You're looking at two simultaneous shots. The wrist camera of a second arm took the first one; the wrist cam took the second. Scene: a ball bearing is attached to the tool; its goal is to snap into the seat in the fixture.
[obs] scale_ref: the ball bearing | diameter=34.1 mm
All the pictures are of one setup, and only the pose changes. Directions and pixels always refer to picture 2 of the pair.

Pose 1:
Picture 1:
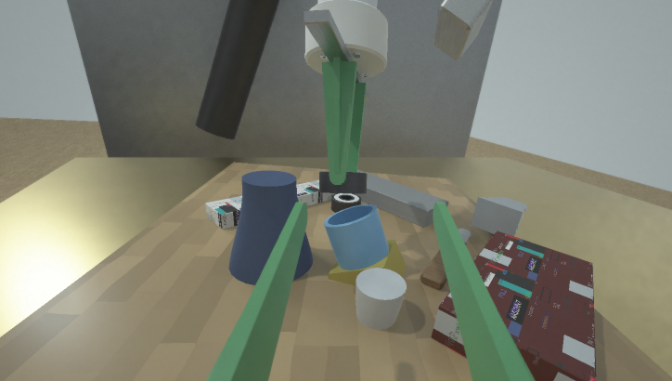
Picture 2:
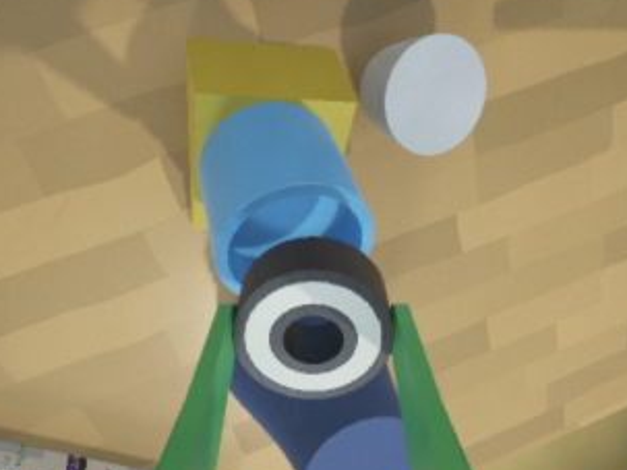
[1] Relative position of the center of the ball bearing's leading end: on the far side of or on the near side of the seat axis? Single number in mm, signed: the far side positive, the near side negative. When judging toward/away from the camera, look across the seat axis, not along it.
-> 0
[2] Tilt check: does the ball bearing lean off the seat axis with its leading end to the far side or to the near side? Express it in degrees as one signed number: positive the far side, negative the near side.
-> +19

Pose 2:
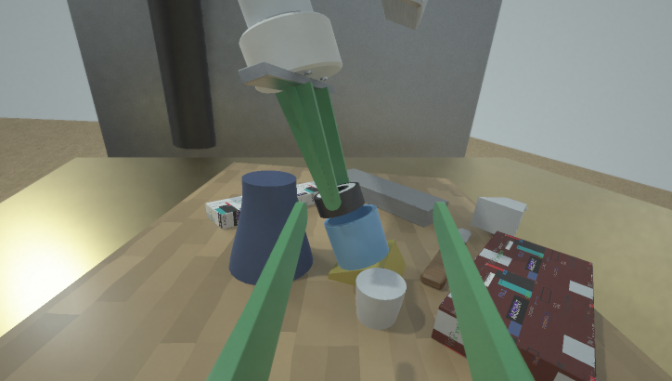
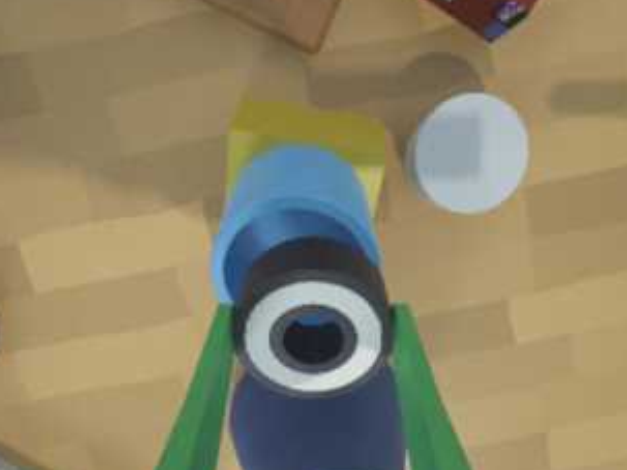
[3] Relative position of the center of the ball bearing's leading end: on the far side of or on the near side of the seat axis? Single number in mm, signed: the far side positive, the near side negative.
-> +3
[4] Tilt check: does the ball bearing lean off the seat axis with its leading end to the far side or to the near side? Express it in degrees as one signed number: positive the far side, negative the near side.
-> 0
